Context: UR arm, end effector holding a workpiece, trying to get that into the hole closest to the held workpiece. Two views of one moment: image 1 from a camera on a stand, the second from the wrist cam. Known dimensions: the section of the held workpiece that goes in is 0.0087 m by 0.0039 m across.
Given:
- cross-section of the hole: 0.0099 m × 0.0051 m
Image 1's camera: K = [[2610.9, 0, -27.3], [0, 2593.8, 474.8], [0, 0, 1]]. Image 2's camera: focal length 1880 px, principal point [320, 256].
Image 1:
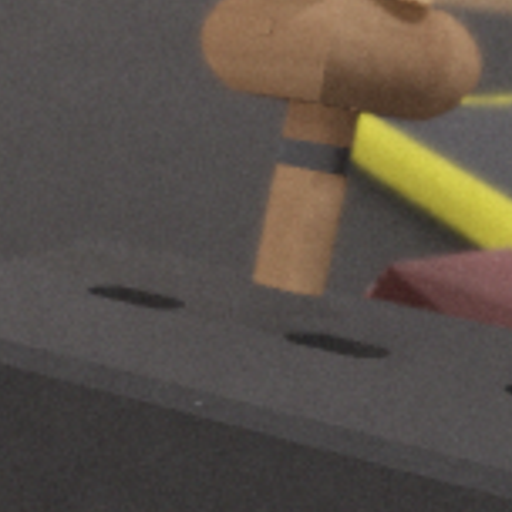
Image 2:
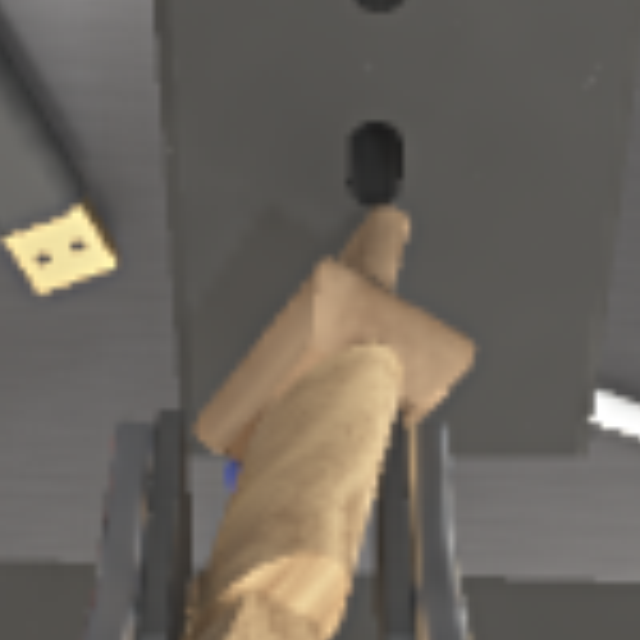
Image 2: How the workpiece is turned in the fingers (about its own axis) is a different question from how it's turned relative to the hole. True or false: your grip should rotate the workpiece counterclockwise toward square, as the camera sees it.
True
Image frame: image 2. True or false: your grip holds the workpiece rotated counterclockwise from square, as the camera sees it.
False
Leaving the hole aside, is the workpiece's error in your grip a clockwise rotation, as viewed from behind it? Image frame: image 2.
Yes
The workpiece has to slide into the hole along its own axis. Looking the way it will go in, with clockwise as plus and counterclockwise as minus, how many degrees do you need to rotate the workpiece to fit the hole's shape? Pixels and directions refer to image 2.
-29°
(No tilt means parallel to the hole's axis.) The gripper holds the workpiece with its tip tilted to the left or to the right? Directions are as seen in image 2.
The tip is tilted to the right.
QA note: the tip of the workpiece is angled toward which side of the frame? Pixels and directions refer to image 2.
Right
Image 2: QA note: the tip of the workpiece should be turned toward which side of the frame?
Left
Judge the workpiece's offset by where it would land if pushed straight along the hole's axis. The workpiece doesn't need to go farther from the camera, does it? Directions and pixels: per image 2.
No, it doesn't.
